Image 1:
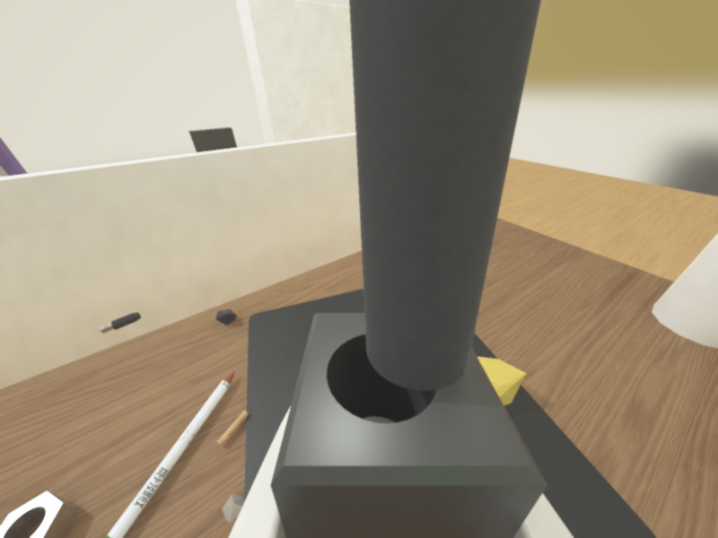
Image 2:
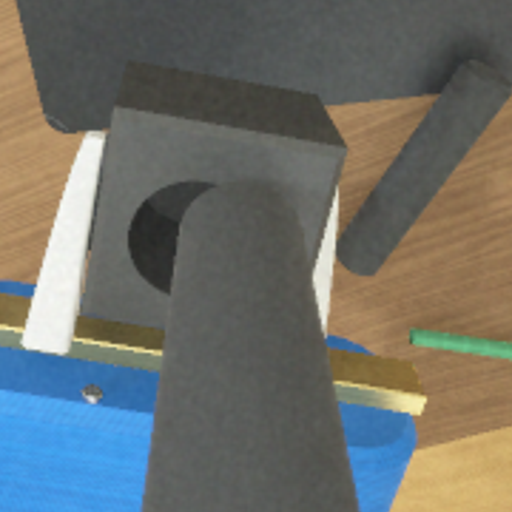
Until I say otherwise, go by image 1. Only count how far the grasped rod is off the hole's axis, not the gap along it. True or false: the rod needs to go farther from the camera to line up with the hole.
False
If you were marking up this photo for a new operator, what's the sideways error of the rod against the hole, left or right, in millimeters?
Right, 8 mm
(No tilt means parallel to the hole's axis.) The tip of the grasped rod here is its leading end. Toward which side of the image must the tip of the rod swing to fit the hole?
Left
